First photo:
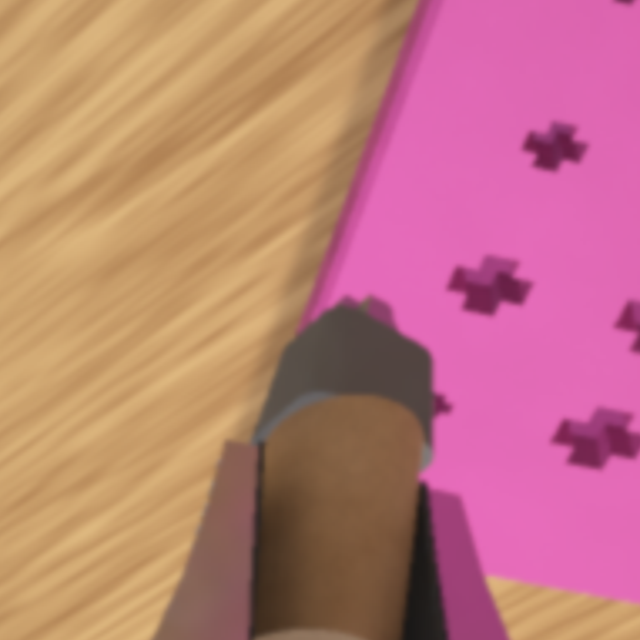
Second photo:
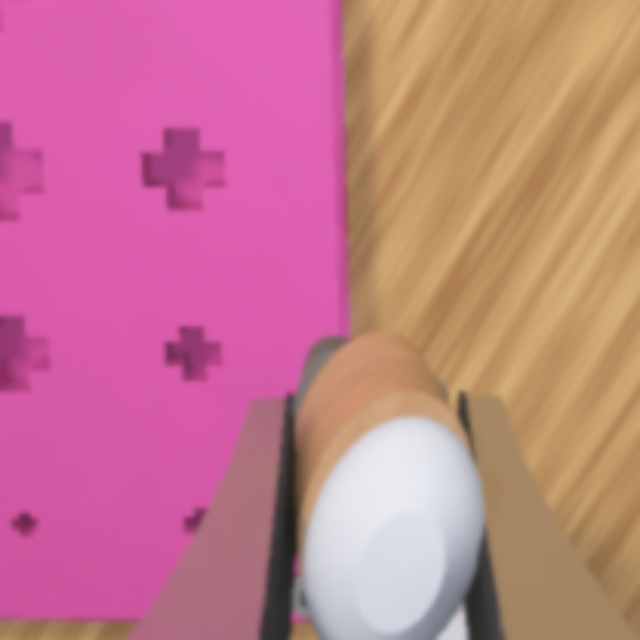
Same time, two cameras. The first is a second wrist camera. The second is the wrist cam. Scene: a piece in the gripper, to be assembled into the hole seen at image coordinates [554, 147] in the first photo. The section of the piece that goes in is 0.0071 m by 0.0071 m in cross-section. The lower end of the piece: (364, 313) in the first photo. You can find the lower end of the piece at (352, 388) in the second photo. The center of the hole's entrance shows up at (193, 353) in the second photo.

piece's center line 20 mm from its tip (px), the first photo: (332, 496)
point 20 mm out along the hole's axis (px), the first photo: (579, 274)
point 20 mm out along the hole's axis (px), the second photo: (161, 412)
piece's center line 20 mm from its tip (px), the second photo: (368, 449)
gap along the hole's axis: 26 mm
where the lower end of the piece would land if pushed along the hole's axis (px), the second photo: (362, 313)
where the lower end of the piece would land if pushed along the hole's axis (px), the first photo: (364, 140)
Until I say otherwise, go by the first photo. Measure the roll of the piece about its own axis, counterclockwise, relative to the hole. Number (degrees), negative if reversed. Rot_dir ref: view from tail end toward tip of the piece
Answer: -17.3
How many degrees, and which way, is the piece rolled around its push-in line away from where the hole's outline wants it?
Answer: 17.3° clockwise.
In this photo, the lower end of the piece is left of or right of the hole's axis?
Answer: left
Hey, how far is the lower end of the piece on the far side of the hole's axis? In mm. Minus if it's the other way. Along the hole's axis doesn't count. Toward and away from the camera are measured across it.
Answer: -3
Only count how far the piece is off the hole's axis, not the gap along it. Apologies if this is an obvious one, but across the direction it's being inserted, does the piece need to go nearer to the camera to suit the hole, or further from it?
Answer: further
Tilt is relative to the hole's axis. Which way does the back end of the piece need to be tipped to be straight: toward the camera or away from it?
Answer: The back end needs to be tipped toward the camera.
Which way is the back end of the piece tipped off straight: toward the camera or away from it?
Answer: The back end is tipped away from the camera.
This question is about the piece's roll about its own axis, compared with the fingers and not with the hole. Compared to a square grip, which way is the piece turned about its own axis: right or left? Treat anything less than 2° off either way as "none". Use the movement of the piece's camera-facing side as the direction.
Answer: right
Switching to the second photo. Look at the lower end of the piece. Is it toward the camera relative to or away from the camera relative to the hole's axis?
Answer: toward
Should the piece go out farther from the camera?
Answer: Yes
